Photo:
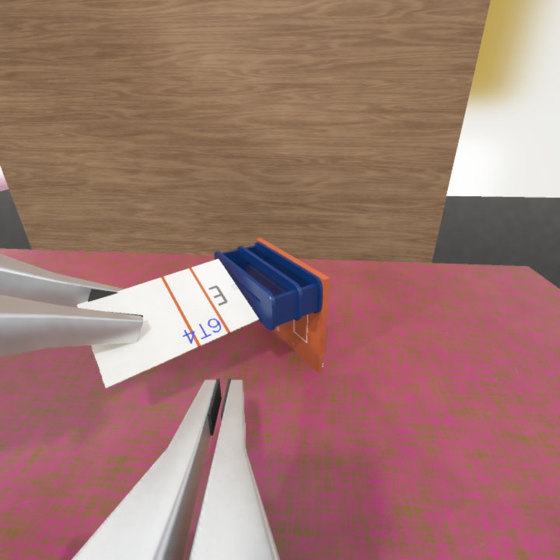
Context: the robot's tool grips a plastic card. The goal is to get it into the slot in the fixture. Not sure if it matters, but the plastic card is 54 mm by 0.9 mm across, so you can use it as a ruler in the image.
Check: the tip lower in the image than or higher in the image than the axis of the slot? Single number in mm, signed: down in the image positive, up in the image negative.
2.1

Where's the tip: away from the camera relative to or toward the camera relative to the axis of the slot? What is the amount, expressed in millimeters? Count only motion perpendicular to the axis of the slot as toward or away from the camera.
4.8 mm toward

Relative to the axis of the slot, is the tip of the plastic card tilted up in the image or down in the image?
Up

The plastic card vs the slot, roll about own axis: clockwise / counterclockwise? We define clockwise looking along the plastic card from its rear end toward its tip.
Clockwise

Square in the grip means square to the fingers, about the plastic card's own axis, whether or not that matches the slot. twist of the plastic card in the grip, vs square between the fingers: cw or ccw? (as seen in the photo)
cw

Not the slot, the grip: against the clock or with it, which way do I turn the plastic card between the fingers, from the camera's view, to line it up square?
against

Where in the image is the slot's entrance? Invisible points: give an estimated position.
(239, 283)

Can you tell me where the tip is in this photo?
(237, 287)

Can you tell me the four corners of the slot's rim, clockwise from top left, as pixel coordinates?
(222, 267), (260, 300), (260, 303), (223, 270)

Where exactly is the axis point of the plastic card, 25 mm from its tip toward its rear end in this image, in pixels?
(201, 301)

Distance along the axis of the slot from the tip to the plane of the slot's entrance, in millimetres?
4.0 mm

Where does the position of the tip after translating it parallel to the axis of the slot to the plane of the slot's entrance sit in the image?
(243, 285)

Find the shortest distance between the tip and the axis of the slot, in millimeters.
5.3
